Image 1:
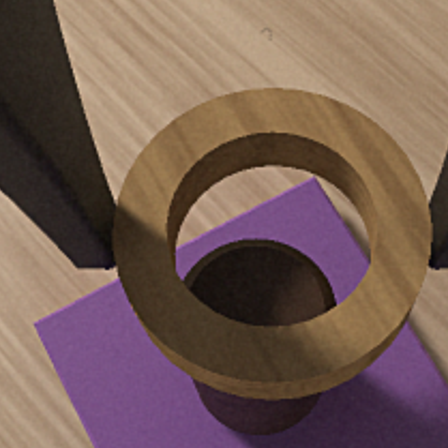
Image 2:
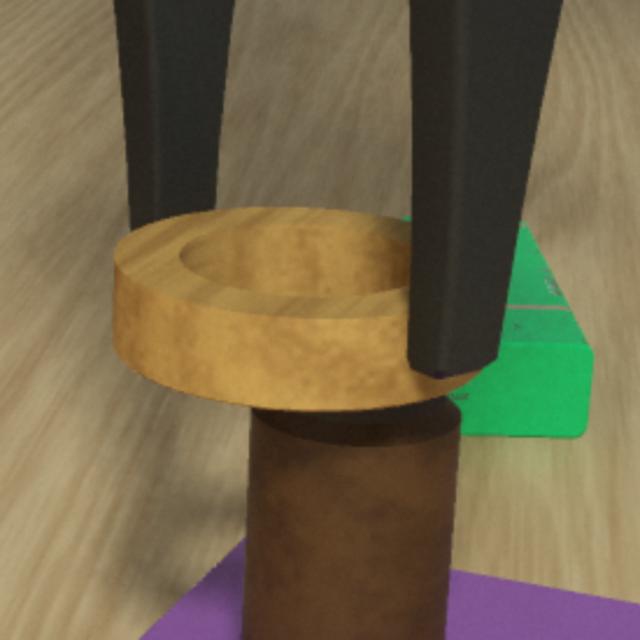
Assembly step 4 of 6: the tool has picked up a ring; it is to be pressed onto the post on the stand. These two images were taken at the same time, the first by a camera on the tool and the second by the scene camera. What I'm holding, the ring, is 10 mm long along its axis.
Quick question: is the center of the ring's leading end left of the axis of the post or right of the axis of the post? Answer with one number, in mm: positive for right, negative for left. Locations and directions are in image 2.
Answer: -6.8
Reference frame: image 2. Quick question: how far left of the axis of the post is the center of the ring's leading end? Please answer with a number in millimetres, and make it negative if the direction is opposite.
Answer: 6.8
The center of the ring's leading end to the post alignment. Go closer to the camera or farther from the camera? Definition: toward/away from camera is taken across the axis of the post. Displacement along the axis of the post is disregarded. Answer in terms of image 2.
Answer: Farther
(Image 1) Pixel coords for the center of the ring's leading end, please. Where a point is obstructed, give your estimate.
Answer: (272, 253)
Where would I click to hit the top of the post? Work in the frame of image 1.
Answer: (254, 311)
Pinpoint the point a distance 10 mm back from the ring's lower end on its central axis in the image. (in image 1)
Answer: (271, 226)
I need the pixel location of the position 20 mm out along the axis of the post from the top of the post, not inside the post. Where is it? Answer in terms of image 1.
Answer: (251, 265)
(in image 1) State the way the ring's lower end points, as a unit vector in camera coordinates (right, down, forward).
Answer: [0.01, 0.37, 0.93]
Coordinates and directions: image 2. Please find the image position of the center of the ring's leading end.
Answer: (300, 346)
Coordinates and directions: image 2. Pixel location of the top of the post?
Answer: (357, 393)
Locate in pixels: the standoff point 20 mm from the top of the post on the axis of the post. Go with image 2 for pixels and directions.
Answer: (367, 226)
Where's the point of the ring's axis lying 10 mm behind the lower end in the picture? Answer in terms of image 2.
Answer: (304, 262)
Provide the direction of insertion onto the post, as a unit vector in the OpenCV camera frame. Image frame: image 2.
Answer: [-0.05, 0.93, 0.35]
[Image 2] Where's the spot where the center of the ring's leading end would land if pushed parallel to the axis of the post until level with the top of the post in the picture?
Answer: (298, 397)
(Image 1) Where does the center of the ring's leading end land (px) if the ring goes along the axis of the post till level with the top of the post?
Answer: (273, 268)
